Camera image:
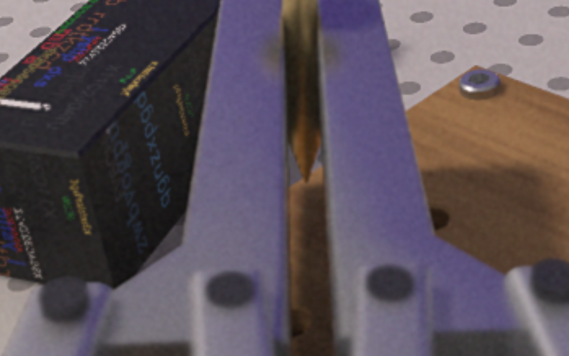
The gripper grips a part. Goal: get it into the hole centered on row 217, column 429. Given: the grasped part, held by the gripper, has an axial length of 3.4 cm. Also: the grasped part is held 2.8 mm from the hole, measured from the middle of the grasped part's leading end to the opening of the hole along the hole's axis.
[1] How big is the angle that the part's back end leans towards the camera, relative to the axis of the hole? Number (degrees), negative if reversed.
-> 1.3

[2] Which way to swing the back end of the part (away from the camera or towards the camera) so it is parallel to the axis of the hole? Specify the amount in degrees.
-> 1.3° away

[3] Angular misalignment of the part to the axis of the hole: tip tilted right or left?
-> left

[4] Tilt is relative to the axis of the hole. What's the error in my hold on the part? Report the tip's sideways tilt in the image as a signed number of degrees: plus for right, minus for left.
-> -5.9°

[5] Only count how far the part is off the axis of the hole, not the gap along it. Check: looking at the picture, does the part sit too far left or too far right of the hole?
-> Too far left

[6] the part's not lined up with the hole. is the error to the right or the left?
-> to the left

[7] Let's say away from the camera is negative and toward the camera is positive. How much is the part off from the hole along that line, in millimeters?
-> -8 mm

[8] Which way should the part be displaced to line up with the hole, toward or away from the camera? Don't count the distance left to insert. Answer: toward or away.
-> toward

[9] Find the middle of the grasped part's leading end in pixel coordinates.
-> (306, 181)

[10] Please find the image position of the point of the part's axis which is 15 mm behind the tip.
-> (302, 91)

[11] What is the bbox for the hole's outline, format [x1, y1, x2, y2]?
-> [409, 205, 449, 229]

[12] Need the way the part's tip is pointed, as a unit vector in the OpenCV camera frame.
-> [0.03, 0.86, 0.51]

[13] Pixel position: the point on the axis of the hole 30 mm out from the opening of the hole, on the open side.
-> (409, 24)

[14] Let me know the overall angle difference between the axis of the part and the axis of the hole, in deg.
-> 6.1
